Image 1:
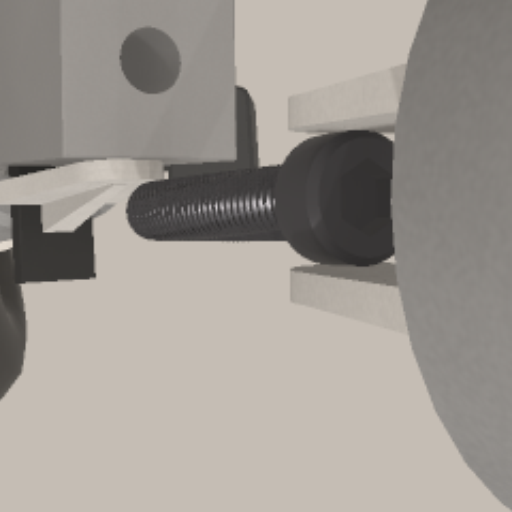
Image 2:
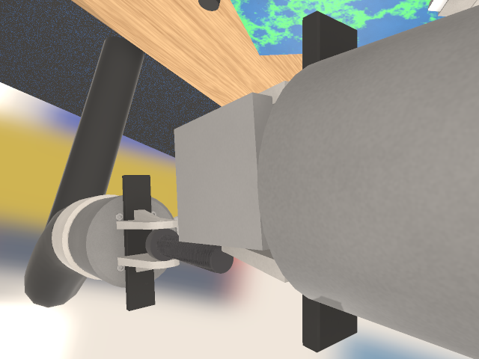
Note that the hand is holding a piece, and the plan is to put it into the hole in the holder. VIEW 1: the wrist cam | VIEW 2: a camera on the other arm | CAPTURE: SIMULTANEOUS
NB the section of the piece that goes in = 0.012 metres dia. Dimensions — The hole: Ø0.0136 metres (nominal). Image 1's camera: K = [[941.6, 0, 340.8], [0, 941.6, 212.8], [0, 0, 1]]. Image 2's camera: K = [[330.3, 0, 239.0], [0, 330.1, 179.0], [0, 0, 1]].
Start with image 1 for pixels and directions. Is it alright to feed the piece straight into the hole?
No. Swing the piece's rear end 2° down in the image and 3° away from the camera, pivoting on its tip. Shift the piece 30 mm up in the image and 7 mm away from the camera. Then guide it straight in.
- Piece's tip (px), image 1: (153, 211)
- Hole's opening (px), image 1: (151, 60)
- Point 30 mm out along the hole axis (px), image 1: (228, 40)
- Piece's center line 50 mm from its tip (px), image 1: (283, 202)
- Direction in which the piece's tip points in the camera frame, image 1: [-0.56, 0.02, 0.82]
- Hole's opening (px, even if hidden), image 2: (220, 186)
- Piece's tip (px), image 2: (222, 259)
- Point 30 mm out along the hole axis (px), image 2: (185, 191)
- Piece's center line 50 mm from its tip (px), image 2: (174, 247)
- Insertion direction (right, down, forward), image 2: [0.61, -0.10, -0.79]
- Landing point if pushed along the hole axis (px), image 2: (229, 260)
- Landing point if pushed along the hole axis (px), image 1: (141, 211)
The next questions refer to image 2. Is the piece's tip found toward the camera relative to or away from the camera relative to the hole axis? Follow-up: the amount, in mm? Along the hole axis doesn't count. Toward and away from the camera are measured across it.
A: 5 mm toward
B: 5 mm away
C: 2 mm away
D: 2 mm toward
B
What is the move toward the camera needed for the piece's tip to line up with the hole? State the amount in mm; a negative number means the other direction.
+5
